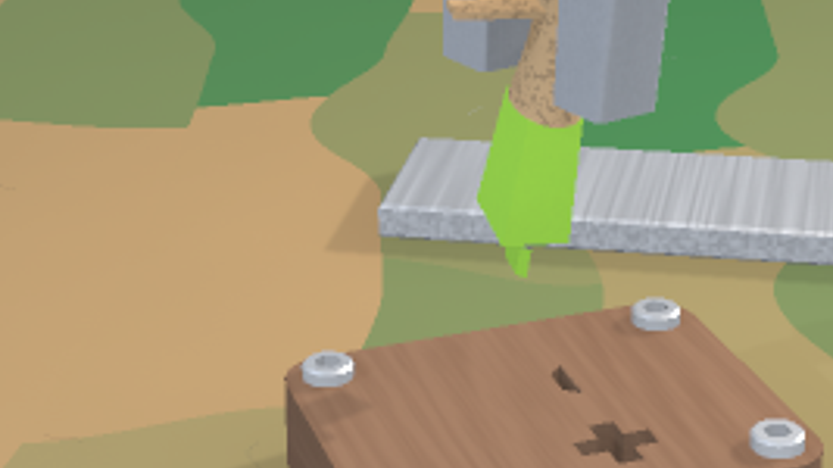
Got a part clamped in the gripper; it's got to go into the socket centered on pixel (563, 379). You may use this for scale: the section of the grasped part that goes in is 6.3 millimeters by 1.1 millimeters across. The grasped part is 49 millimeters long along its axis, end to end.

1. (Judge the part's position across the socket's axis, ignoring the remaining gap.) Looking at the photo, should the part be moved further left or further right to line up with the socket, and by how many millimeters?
Further right, 6.2 mm
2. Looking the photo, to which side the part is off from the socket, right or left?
Left
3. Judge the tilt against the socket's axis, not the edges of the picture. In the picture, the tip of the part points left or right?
left
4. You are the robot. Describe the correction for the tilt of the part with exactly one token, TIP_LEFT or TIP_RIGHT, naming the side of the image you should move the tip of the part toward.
TIP_RIGHT
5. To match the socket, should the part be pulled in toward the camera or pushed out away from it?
Pulled in
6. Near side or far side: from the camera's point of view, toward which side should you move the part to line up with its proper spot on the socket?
Near side
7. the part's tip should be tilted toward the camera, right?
yes
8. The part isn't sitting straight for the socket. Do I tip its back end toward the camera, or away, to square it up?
Away
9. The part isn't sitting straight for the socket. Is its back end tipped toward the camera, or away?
Toward
